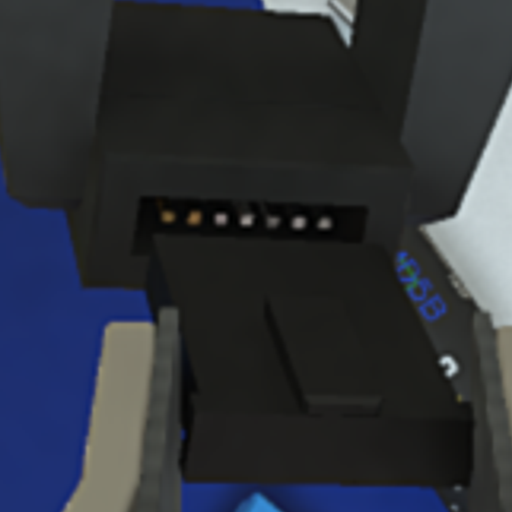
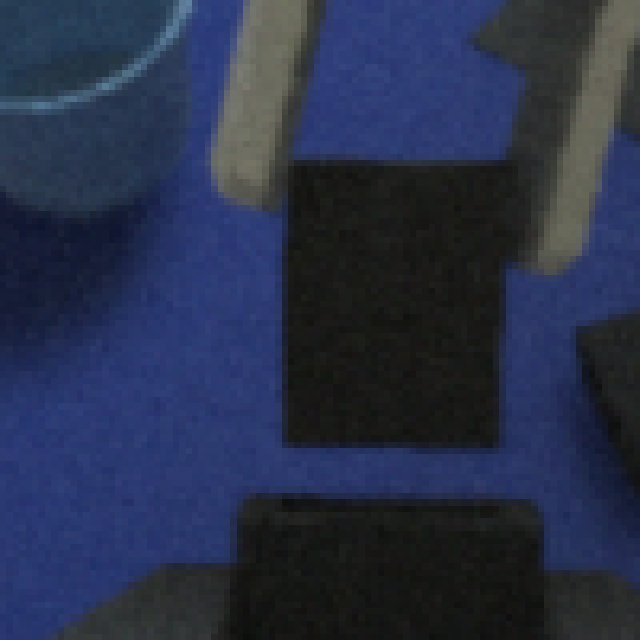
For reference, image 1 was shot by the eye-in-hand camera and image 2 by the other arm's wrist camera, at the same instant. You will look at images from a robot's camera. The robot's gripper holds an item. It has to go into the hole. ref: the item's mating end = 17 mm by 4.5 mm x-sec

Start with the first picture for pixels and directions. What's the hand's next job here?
It's lined up and straight, so push it straight in.

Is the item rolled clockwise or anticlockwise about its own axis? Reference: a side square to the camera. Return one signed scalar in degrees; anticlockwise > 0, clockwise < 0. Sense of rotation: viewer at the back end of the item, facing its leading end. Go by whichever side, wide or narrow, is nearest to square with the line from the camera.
-27

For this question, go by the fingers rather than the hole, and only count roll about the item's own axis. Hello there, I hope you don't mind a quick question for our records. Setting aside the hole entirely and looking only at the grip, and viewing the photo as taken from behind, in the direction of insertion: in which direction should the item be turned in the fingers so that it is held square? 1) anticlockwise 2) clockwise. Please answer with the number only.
1

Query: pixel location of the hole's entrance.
(250, 230)

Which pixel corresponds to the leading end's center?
(264, 265)

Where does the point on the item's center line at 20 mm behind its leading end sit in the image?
(327, 430)

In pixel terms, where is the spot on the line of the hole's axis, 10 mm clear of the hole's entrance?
(278, 303)

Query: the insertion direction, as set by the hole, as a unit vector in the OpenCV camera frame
[-0.18, -0.29, 0.94]

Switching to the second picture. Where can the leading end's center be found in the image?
(390, 445)

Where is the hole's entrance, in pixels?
(389, 507)

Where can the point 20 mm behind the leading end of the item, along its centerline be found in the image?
(395, 188)

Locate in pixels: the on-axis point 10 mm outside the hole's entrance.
(391, 379)

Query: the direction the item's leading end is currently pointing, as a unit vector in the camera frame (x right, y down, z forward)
[-0.02, 0.99, 0.10]

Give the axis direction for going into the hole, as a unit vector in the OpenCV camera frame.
[-0.02, 0.99, 0.10]

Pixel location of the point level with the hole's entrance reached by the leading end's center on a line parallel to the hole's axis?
(389, 507)

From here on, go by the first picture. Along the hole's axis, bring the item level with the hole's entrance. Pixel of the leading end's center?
(250, 230)
